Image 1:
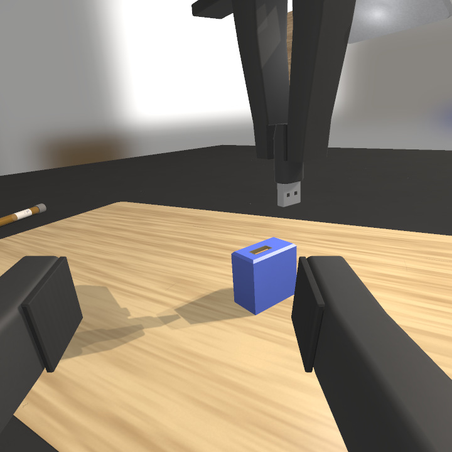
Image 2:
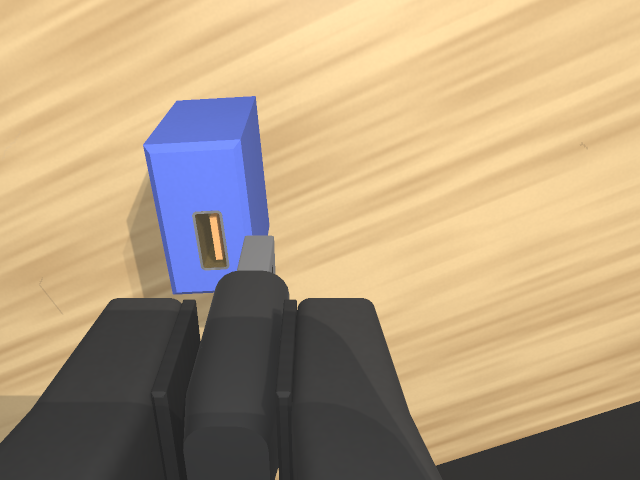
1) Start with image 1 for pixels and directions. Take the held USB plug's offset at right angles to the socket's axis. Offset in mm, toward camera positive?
3.3 mm
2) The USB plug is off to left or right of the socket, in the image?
Right
